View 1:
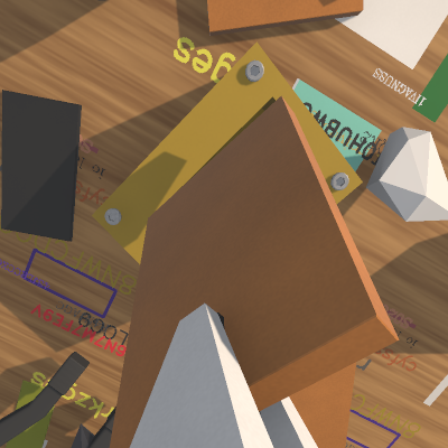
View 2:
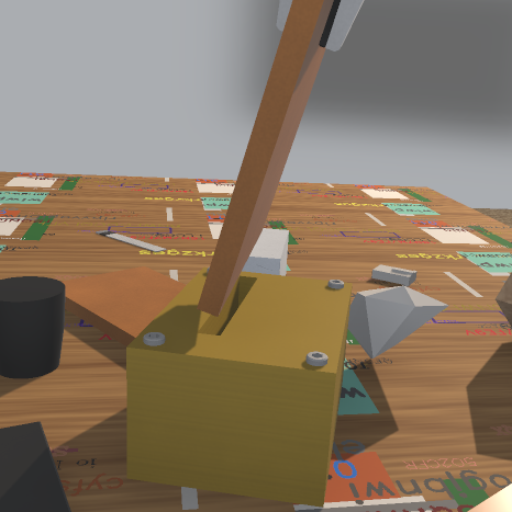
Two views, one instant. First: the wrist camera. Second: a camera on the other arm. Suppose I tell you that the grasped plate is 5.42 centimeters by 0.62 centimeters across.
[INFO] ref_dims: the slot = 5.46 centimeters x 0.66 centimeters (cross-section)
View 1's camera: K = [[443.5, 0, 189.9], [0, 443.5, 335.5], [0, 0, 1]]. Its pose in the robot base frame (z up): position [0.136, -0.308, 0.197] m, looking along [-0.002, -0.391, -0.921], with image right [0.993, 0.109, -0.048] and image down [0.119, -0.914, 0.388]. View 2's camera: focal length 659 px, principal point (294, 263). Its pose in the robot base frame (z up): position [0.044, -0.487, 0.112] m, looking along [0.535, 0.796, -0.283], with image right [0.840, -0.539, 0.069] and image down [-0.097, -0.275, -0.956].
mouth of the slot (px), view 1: (214, 168)
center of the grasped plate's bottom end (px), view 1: (214, 169)
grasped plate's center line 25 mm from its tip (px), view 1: (217, 209)
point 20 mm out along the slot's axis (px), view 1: (214, 171)
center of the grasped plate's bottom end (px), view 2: (232, 266)
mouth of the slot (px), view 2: (231, 302)
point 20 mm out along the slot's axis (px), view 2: (233, 241)
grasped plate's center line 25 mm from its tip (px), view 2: (255, 197)
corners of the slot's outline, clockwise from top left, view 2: (239, 275), (257, 277), (220, 335), (197, 332)
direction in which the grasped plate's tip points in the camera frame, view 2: [-0.31, 0.80, 0.51]
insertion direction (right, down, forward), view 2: [-0.07, 0.96, 0.28]
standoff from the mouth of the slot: 12 mm
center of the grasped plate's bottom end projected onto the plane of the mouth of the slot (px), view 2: (231, 301)
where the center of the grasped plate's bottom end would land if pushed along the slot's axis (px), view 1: (214, 168)
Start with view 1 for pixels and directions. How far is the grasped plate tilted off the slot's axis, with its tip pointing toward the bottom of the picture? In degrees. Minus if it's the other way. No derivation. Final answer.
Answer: -21
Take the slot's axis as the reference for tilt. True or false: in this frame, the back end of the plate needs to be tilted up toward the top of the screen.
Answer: True
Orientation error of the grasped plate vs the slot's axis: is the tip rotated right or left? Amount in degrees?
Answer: 2 degrees left
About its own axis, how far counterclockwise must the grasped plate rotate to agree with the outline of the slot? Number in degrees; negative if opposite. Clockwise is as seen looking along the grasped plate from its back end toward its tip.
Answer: 0
